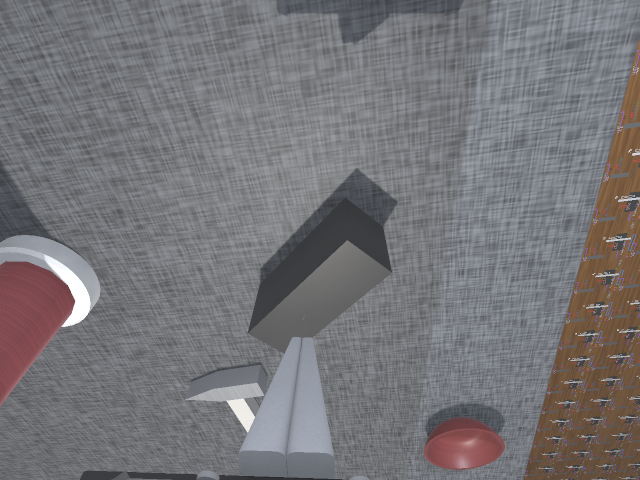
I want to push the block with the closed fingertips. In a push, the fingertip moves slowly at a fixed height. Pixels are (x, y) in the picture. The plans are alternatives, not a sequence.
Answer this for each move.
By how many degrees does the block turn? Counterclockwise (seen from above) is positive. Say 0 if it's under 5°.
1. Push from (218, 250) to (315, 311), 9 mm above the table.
51
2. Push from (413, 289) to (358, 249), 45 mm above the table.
23
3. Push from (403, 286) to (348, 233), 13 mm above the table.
31
